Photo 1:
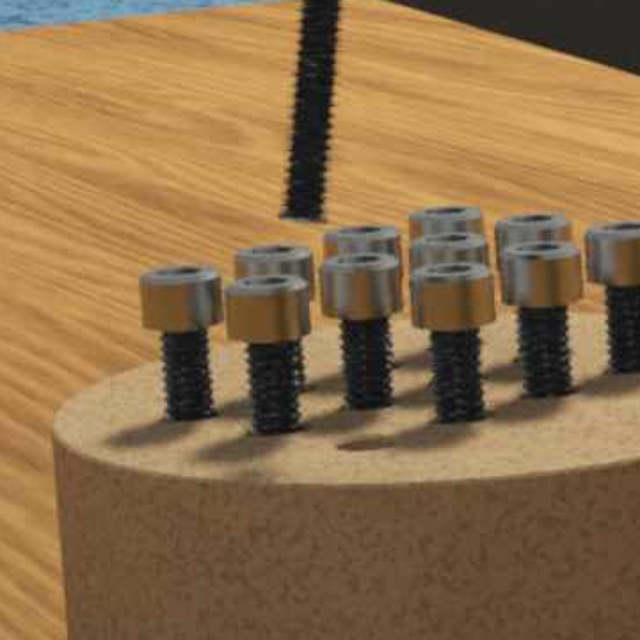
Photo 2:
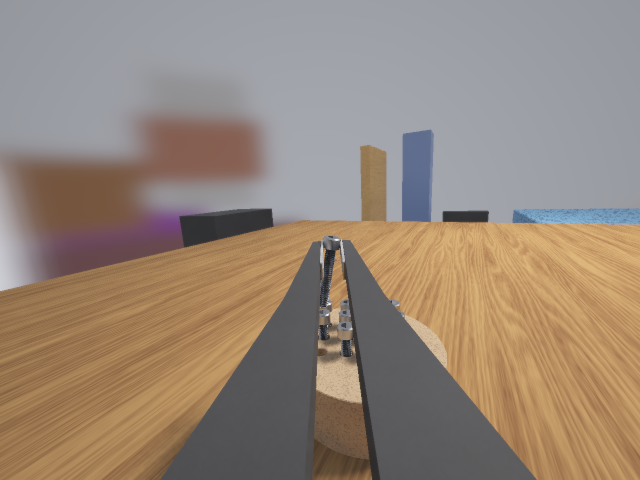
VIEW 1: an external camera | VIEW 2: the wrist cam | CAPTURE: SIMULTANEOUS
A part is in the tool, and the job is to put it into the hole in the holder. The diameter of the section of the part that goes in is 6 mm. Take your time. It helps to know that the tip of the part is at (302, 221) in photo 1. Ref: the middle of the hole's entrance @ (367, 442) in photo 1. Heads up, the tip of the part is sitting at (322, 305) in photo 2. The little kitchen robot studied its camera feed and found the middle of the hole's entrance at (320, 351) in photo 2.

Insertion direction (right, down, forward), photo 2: [0.05, 0.98, 0.19]
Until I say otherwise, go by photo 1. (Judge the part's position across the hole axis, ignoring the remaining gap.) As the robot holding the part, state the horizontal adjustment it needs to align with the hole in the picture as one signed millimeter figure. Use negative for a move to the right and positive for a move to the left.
-5.3 mm
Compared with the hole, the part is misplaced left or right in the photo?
Left
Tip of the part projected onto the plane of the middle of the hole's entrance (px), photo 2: (324, 342)
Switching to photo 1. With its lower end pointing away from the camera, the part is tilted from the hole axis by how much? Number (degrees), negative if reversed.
-6
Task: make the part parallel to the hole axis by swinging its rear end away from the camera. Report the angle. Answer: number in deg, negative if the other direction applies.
-6
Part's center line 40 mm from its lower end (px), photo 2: (332, 238)
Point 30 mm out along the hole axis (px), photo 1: (347, 167)
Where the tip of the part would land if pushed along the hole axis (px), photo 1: (318, 431)
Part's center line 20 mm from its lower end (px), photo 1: (318, 38)
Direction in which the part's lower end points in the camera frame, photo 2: [-0.13, 0.96, 0.25]
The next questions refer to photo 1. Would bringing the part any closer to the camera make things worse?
No
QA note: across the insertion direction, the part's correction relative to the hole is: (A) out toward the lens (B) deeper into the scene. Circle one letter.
A
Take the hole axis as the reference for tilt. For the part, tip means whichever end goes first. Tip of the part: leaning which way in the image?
Left
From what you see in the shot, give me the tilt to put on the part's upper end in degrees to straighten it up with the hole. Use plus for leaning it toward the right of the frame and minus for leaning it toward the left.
-9°
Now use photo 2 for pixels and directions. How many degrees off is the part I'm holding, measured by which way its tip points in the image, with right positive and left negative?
-10°
